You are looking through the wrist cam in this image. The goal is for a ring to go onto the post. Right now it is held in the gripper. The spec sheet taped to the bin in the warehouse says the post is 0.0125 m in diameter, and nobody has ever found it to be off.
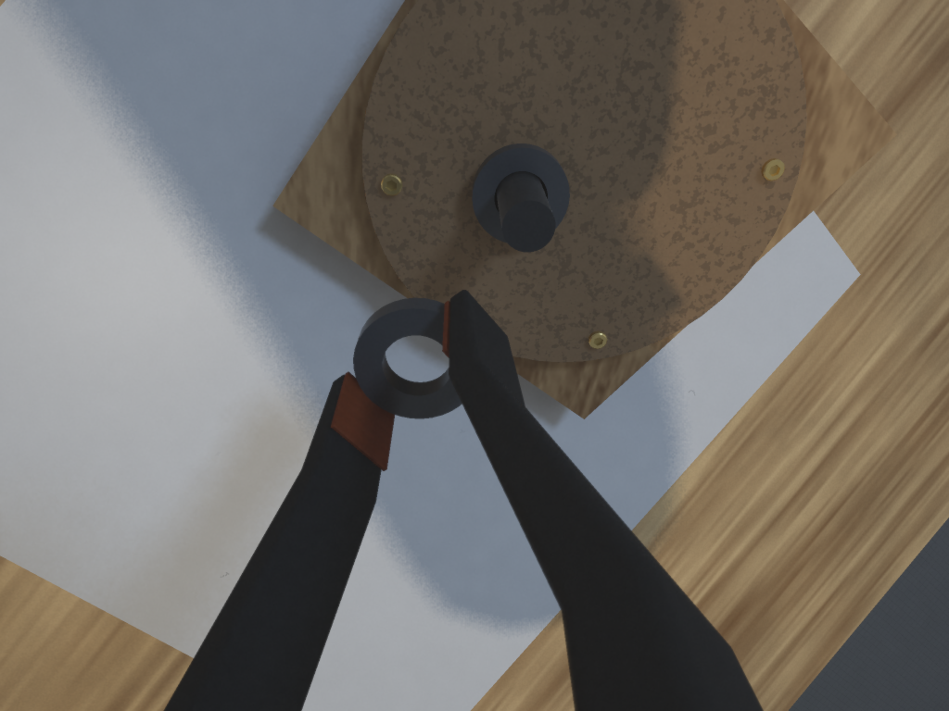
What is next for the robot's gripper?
Swing the ring's back end 2° further from the camera, pivoting on its leading end. Move the ring 25.5 mm to the right and 17.2 mm nearer to the camera. Then slide it straight on.
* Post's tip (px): x=528, y=227
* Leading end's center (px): x=418, y=353
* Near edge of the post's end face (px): x=528, y=200
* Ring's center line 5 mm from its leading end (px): x=417, y=365
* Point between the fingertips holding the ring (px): x=418, y=361
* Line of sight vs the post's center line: 20°
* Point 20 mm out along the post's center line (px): x=537, y=259
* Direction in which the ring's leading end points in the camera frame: [-0.02, -0.49, 0.87]
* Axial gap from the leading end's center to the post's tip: 26.7 mm
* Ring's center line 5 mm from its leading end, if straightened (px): x=417, y=366
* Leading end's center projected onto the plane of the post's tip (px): x=425, y=298
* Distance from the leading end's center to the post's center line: 30.7 mm
